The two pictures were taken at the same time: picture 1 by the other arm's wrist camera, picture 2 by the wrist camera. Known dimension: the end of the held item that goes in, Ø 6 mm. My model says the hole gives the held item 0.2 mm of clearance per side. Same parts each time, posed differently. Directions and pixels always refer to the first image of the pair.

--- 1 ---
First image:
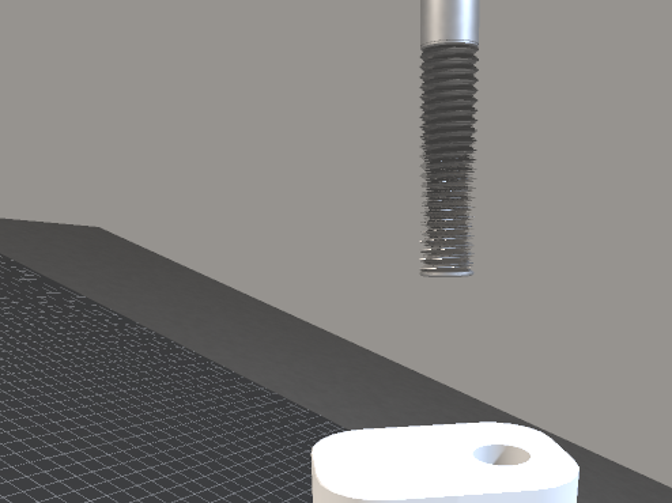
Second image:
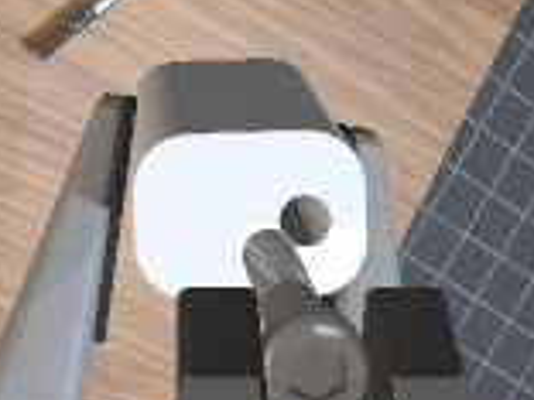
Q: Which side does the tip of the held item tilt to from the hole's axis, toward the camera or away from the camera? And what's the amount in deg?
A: Toward, 3 deg
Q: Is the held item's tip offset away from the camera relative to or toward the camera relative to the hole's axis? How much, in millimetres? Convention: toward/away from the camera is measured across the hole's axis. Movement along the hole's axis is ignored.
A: 0 mm
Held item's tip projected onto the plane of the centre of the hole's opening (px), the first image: (442, 451)
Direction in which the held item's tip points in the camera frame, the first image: [0.02, 0.97, 0.25]

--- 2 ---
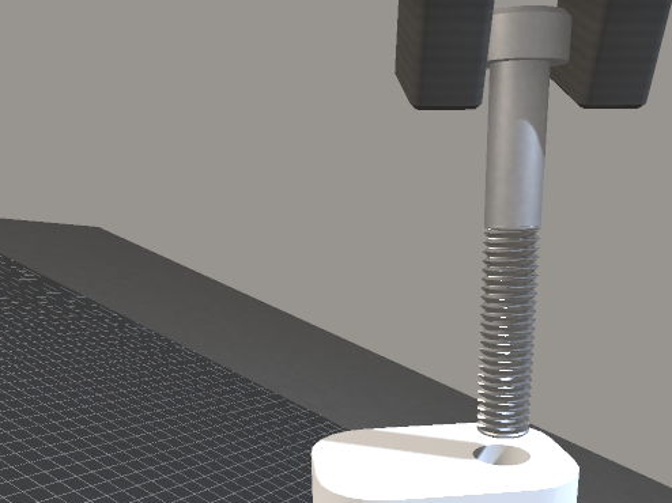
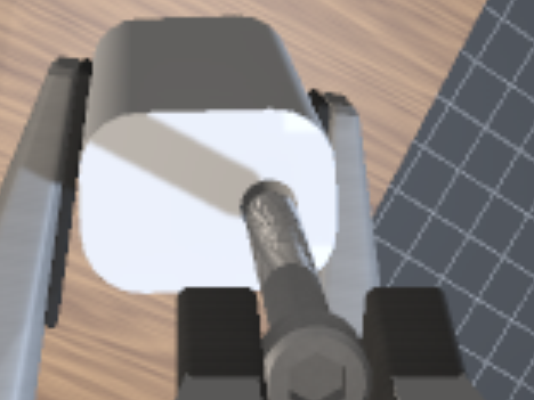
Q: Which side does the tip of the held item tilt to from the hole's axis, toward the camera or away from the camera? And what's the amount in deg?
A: 0 deg
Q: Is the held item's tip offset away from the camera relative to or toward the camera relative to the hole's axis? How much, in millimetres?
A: 0 mm
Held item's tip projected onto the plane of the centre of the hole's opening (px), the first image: (501, 454)
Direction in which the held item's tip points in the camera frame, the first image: [0.01, 0.95, 0.31]

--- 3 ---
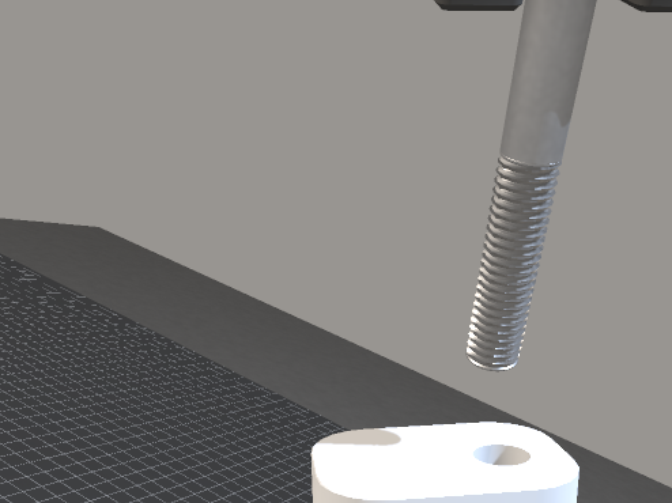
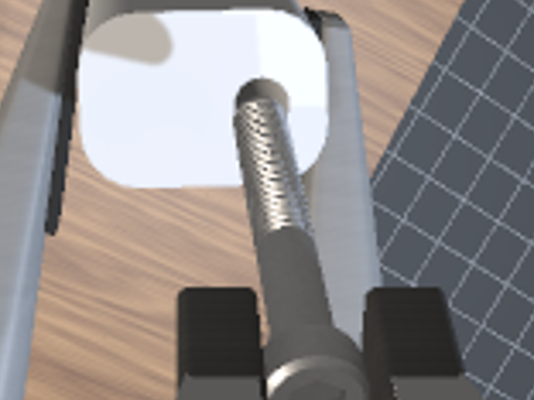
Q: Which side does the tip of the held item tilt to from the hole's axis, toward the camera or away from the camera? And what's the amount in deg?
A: Away, 17 deg
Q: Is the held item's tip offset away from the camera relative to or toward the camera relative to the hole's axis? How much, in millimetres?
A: Away, 1 mm
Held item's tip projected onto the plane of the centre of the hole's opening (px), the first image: (487, 451)
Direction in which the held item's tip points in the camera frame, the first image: [-0.06, 0.81, 0.59]
